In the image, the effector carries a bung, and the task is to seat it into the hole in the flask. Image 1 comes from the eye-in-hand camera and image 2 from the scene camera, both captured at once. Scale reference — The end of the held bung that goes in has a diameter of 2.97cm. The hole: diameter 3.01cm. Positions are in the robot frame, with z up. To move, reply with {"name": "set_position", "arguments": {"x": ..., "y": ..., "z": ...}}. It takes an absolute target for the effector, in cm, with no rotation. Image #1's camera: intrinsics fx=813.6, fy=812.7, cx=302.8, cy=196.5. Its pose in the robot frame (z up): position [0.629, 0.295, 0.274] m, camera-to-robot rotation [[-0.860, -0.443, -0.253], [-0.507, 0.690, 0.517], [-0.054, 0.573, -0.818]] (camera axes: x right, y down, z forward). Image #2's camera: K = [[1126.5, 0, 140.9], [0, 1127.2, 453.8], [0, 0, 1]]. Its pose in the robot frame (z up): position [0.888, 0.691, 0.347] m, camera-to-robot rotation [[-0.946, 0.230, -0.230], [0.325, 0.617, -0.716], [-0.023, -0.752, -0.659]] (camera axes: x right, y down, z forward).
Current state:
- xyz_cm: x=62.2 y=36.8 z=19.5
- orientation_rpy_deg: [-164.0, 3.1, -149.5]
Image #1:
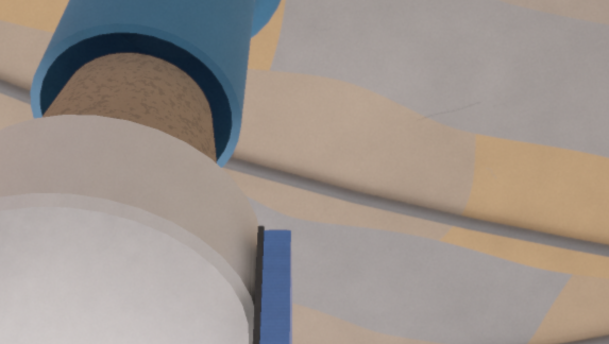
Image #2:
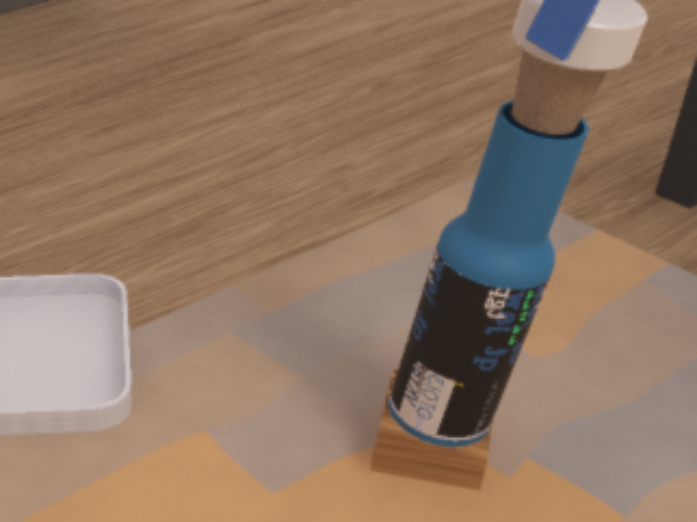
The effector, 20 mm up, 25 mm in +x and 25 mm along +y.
{"name": "set_position", "arguments": {"x": 64.7, "y": 39.3, "z": 21.5}}
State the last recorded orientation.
[-164.0, 3.1, -149.5]
